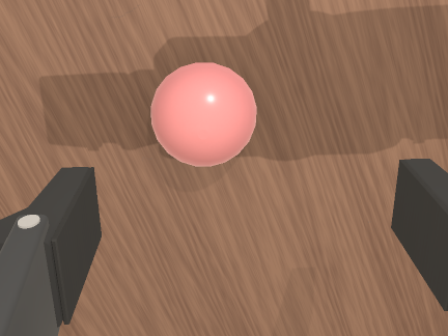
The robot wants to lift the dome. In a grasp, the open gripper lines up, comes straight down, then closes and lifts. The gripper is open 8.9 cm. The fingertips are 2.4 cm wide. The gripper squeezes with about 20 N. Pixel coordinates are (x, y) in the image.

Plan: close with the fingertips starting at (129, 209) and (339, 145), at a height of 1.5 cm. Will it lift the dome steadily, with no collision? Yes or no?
No
